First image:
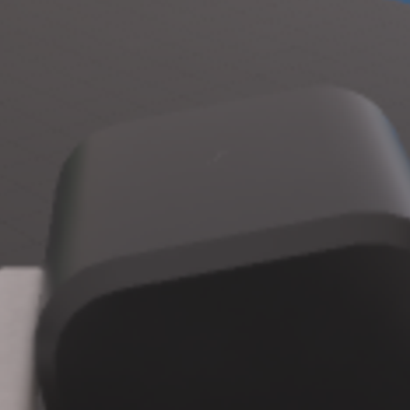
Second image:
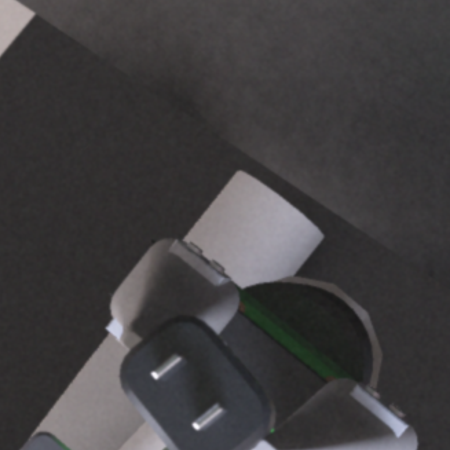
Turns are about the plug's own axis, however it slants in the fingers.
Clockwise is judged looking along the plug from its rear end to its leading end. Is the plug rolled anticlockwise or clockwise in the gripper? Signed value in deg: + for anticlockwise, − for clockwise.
11
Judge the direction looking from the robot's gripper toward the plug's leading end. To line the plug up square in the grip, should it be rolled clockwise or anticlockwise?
clockwise
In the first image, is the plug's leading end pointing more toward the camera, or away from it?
away
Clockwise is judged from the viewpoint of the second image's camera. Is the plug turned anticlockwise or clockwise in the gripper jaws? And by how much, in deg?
clockwise, 11°
